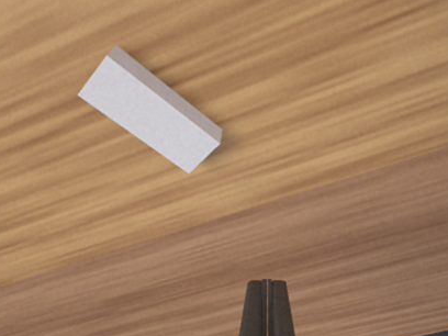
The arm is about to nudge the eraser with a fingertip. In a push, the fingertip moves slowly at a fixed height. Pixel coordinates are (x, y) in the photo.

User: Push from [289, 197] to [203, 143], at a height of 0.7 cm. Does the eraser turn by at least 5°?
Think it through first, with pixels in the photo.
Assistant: In the photo, it goes mostly left.
The center of mass is at [154, 113].
The push's line passes through the center of mass.
Pushing left, through the center of mass, slides it with almost no turn.
Answer: No.
